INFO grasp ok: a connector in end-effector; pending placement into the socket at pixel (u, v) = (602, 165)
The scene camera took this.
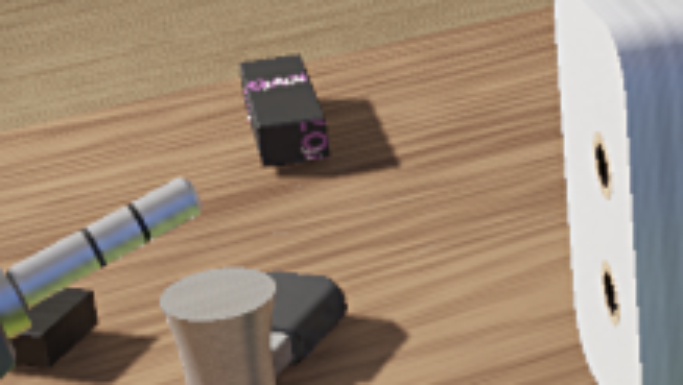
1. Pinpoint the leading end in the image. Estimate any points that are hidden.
(194, 193)
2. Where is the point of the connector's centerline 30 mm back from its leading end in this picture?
(12, 291)
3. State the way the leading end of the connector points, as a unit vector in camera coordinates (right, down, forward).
[0.84, -0.46, 0.29]
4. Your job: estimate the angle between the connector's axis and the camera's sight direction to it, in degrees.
80°
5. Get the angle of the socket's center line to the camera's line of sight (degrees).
77°
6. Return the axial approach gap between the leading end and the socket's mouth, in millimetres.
59 mm
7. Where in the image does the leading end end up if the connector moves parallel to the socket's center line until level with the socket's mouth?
(584, 132)
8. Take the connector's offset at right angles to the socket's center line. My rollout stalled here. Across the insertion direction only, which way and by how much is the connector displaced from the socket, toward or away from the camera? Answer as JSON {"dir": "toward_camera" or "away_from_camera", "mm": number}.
{"dir": "away_from_camera", "mm": 8}
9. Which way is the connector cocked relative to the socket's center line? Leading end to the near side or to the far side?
Far side
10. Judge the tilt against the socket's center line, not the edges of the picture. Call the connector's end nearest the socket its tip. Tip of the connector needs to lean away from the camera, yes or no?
No
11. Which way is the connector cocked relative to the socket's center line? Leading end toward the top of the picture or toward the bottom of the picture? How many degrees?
Up, 19°
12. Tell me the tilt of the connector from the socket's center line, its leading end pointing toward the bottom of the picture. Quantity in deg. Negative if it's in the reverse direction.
-19
